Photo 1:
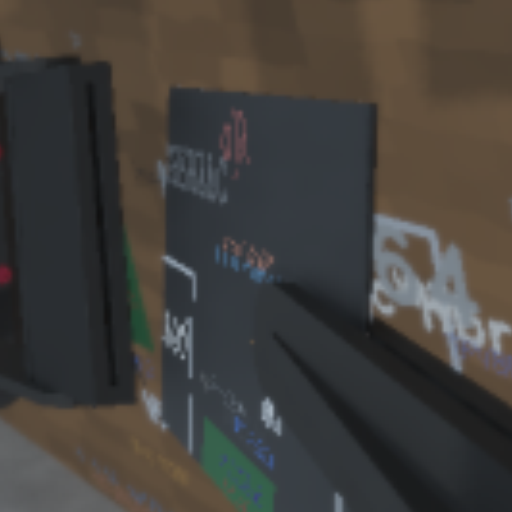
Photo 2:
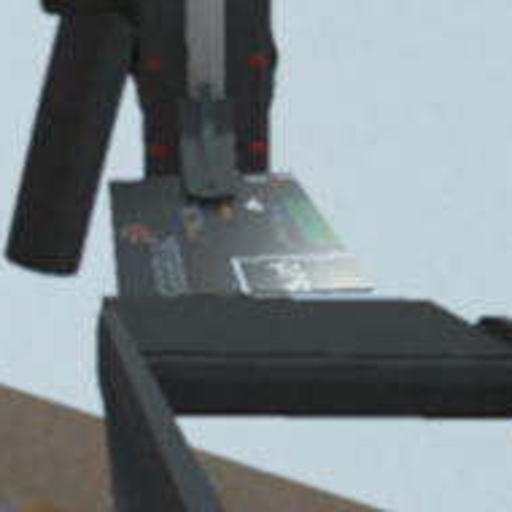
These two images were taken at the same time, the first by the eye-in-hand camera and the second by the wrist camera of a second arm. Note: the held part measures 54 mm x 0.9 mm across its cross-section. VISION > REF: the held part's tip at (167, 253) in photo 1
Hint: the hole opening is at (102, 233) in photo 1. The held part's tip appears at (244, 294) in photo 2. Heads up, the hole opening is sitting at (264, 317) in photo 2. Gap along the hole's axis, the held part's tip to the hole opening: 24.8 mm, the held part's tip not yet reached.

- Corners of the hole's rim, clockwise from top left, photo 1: (87, 88), (94, 87), (117, 379), (110, 380)
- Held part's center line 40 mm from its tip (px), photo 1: (236, 296)
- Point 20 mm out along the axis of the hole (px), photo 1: (144, 236)
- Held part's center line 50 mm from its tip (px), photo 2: (214, 217)
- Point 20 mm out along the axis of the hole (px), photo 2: (237, 292)
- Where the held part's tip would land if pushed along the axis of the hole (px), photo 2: (277, 326)
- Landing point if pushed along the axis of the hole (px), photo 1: (112, 247)

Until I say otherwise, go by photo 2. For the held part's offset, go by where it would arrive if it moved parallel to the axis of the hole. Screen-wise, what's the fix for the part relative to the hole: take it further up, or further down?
Take it further up on the screen.

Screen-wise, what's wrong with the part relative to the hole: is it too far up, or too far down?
It's too far down on the screen.

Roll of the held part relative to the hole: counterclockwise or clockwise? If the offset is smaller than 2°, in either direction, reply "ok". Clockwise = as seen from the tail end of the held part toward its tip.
Clockwise

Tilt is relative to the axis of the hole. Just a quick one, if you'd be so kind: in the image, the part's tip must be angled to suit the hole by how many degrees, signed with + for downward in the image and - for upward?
-9.7°
